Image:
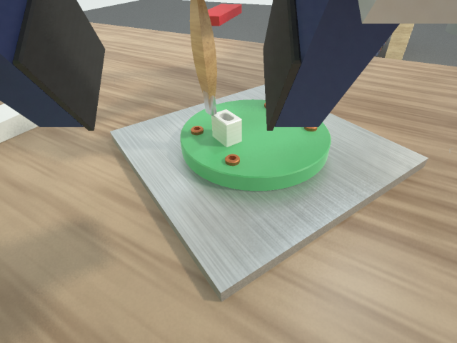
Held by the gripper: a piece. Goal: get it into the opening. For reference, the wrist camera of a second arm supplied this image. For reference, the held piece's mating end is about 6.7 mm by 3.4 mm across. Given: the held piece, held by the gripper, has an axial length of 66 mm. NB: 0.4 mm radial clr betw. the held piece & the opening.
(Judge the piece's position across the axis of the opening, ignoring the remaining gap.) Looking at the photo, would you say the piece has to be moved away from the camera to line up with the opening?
No

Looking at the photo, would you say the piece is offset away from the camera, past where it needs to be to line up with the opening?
Yes

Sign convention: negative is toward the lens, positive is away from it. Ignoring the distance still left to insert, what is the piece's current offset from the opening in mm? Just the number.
2.2

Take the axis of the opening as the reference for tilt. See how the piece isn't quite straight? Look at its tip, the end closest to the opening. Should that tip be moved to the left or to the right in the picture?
Left

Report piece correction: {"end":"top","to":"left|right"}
{"end":"top","to":"right"}

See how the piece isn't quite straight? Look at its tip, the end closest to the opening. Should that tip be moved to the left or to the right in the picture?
Left

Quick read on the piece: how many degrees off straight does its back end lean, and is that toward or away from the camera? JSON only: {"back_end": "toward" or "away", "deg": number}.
{"back_end": "away", "deg": 5.6}

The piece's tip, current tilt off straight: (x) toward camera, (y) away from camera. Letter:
x

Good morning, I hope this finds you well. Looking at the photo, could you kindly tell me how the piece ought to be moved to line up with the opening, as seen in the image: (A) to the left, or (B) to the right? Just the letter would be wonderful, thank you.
B
